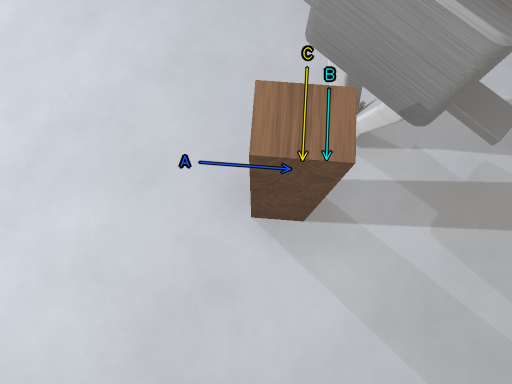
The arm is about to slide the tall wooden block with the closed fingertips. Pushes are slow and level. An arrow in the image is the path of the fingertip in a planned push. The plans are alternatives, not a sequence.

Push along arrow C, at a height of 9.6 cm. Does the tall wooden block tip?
Yes.

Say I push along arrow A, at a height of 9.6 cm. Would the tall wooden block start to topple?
Yes
